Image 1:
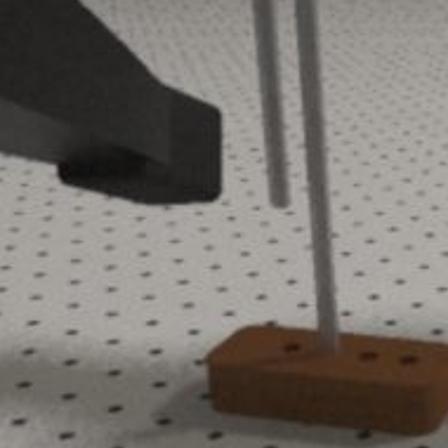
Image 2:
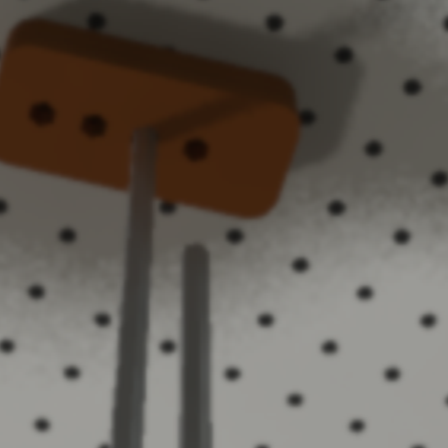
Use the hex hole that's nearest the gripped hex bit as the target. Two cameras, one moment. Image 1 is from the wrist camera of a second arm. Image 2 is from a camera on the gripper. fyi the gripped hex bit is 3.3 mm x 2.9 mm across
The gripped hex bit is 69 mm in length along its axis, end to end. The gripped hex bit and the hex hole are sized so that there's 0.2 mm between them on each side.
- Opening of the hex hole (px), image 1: (291, 347)
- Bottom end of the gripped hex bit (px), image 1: (280, 206)
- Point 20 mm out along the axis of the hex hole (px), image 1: (281, 231)
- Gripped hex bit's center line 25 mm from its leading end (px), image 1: (267, 42)
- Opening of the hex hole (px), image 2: (196, 149)
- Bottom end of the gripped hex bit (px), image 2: (195, 253)
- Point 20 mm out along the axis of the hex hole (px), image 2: (196, 233)
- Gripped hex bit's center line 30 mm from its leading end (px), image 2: (195, 425)
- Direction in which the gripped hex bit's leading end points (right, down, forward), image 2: [0.00, -0.38, 0.93]
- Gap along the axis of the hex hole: 24.1 mm
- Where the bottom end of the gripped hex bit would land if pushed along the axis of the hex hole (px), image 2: (195, 150)
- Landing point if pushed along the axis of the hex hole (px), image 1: (292, 347)
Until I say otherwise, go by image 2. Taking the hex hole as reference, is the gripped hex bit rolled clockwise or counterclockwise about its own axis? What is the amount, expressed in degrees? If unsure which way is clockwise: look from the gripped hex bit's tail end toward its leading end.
Can't tell exactly from this view: somewhere between 14° clockwise and 19° counterclockwise. I'd look again from closer, or from another side.
